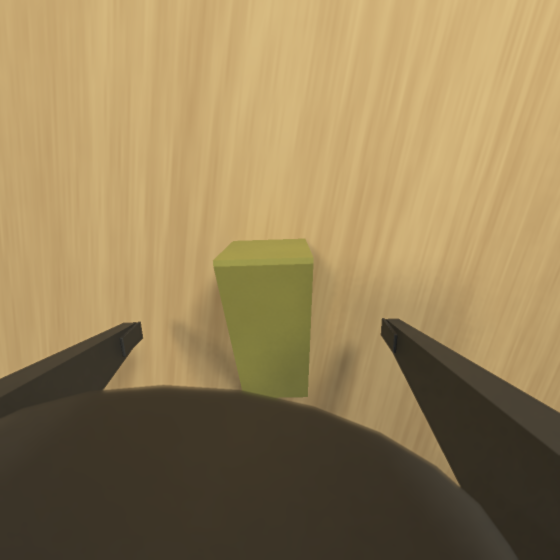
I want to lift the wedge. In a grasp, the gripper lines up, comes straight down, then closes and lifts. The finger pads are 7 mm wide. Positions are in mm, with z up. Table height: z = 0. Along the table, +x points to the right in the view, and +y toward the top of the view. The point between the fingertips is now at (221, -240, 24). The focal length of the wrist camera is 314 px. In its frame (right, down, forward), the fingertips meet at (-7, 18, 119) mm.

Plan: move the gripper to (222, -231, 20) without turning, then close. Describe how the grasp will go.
It's held firmly, and lifts cleanly.

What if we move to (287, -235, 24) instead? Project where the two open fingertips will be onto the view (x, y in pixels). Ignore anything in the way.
(313, 320) and (559, 316)

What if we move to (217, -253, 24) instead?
(135, 360) and (366, 357)
